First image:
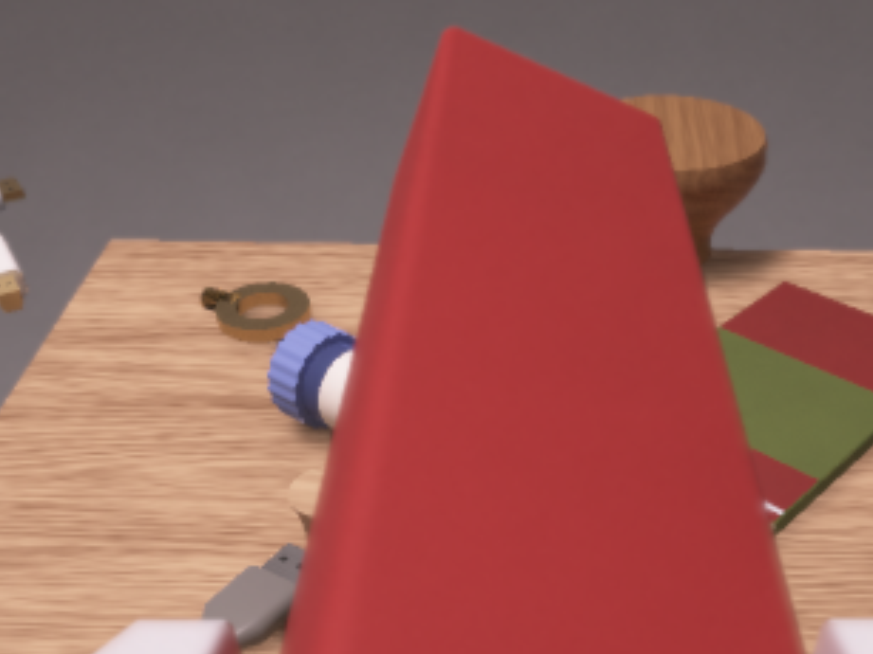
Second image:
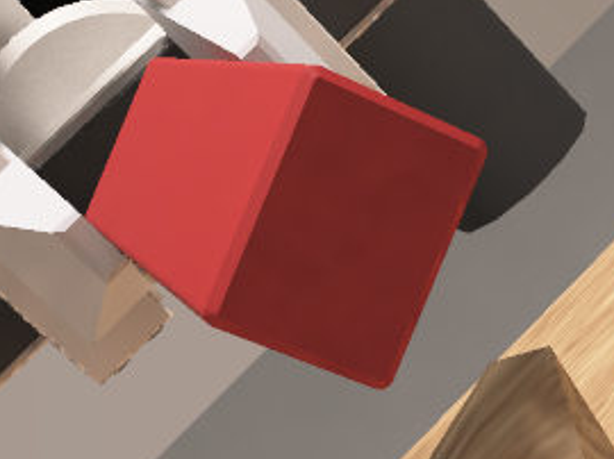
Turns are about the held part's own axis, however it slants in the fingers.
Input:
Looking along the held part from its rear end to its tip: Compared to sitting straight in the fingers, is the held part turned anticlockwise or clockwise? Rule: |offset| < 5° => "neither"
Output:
clockwise
